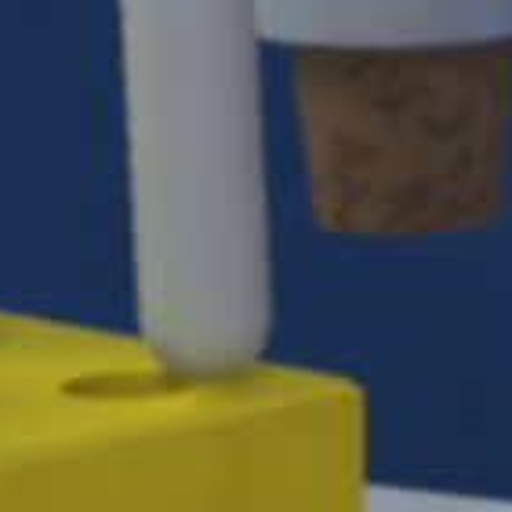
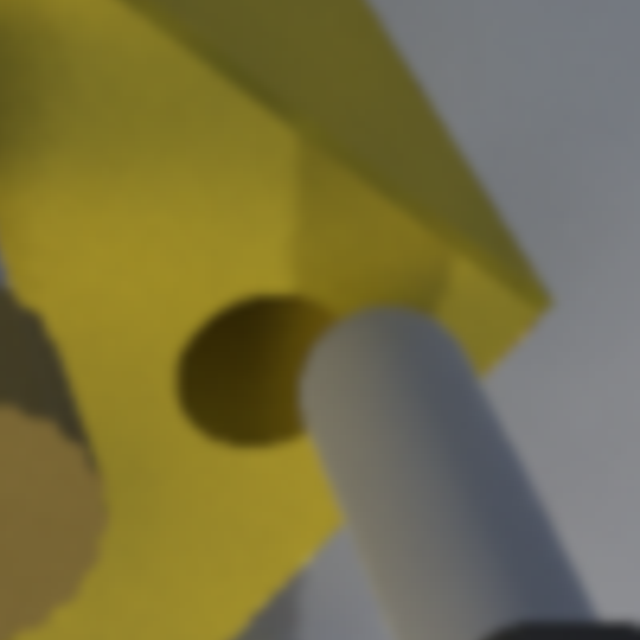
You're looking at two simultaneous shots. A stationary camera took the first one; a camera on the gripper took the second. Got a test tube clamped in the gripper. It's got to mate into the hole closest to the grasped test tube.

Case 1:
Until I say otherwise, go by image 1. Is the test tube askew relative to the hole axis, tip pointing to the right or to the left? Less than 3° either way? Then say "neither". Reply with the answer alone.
neither

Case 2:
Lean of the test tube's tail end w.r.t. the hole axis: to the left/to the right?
Left

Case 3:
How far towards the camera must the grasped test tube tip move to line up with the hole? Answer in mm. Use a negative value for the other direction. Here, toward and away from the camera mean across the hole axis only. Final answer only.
0

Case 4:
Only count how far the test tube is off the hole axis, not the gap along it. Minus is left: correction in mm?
-6 mm

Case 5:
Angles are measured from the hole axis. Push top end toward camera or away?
toward
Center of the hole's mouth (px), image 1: [128, 385]
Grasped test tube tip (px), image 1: [208, 380]
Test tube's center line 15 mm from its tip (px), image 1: [198, 191]
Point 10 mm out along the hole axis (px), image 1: [125, 260]
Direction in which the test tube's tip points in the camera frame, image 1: [0.09, 0.96, 0.25]
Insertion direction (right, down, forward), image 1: [0.06, 0.96, 0.29]
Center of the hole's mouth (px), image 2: [264, 372]
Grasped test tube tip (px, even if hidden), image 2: [369, 351]
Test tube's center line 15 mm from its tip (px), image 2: [430, 487]
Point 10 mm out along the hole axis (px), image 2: [305, 465]
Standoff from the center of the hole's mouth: 0 mm
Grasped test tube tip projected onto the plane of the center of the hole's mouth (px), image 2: [368, 349]
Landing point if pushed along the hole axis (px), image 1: [208, 383]

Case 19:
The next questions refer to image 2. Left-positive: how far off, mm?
-6 mm
